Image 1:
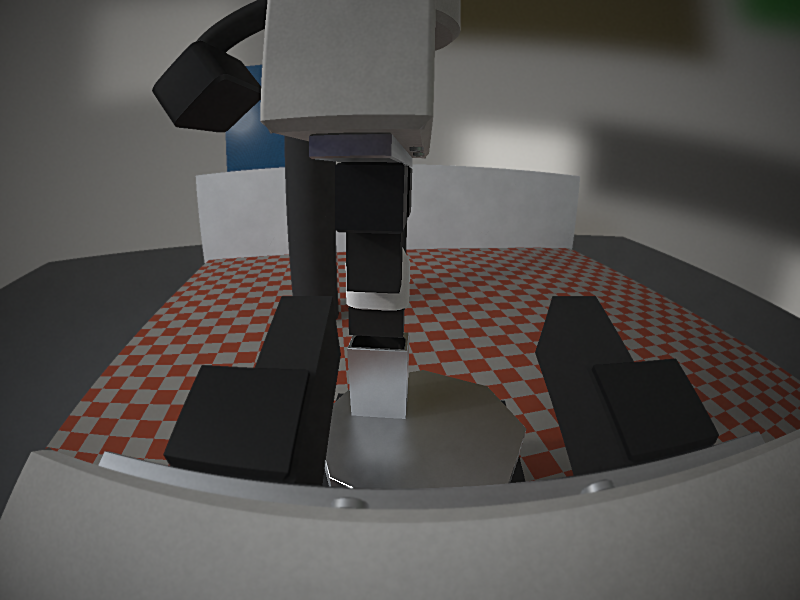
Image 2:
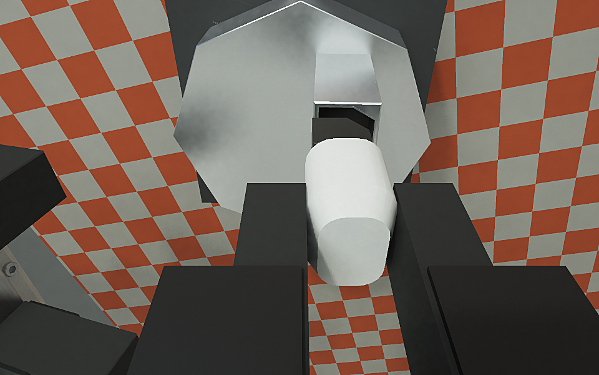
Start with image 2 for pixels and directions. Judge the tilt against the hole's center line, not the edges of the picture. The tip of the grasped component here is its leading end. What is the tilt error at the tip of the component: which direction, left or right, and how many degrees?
Left, 3°

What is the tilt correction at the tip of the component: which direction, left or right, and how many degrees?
Right, 3°

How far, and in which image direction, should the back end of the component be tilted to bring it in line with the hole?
3° to the left

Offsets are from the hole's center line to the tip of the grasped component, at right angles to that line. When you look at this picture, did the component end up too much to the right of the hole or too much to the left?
left

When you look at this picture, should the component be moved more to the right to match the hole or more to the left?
right

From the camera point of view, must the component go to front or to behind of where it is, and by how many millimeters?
To behind, 1 mm

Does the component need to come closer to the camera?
No.
